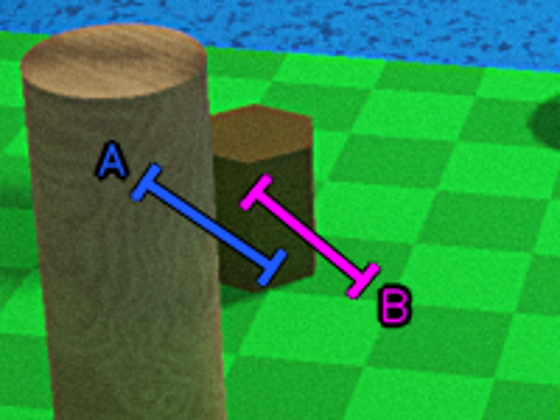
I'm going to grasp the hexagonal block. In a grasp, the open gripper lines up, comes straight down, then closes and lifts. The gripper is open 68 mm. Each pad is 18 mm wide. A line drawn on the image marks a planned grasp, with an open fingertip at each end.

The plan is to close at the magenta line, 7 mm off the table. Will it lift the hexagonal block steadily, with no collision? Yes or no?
Yes
